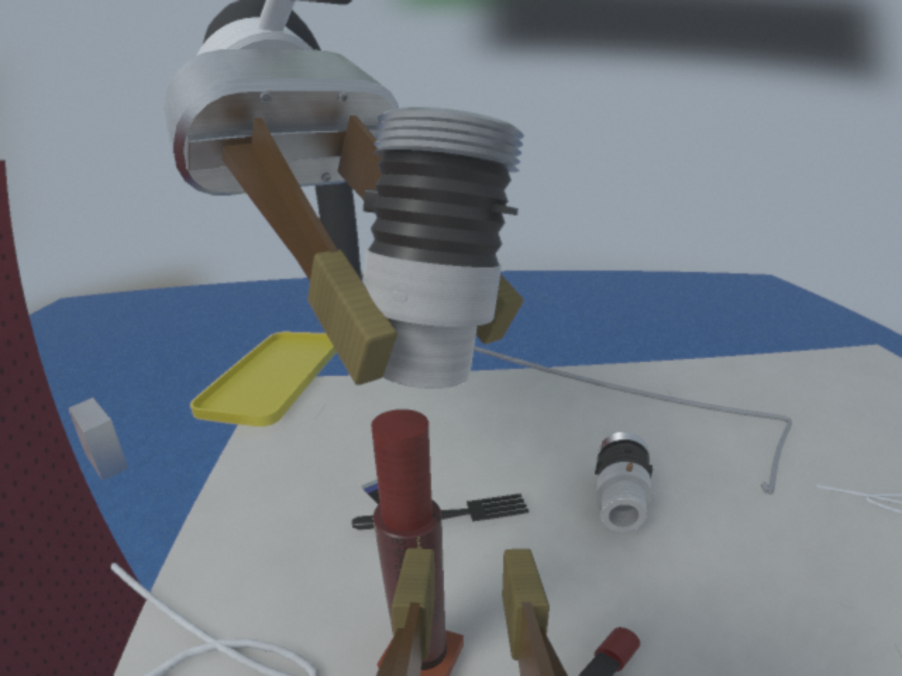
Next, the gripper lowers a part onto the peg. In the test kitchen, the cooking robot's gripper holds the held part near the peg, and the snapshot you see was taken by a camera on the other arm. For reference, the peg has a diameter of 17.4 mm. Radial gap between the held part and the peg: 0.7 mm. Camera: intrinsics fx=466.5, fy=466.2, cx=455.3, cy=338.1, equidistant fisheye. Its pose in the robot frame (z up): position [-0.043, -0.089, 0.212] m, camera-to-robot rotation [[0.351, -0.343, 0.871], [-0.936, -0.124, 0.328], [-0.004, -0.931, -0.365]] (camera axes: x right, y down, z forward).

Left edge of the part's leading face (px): (371, 365)
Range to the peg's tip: 14.0 cm
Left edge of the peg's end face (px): (370, 424)

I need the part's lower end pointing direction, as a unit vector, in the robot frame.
[-0.14, 0.09, -0.99]
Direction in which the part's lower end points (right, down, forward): [-0.13, 0.95, 0.27]
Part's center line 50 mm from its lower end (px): (442, 189)

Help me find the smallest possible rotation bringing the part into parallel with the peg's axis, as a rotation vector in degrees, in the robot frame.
[-5, -8, 0]
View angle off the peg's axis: 58°

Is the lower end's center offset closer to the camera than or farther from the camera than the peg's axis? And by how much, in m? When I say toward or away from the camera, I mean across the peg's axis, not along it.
0.0000 m
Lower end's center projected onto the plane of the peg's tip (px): (422, 422)
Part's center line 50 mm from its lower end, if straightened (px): (415, 188)

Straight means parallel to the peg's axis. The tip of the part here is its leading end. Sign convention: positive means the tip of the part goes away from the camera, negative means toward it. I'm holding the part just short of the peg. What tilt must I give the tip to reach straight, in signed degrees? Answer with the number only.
5

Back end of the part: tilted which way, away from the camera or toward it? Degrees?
Away from the camera, 5°
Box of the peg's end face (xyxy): [371, 408, 428, 439]

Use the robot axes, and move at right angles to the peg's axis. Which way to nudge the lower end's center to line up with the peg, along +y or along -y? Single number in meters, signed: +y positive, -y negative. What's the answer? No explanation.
0.0061
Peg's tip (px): (399, 423)
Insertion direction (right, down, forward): [0.00, 0.93, 0.36]

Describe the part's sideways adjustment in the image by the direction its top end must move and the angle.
Left, 8°

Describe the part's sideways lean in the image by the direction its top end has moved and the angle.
Right, 8°
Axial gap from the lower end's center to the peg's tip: 0.0174 m
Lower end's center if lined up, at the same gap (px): (396, 370)

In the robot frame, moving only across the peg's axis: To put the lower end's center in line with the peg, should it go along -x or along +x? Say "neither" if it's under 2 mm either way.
-x
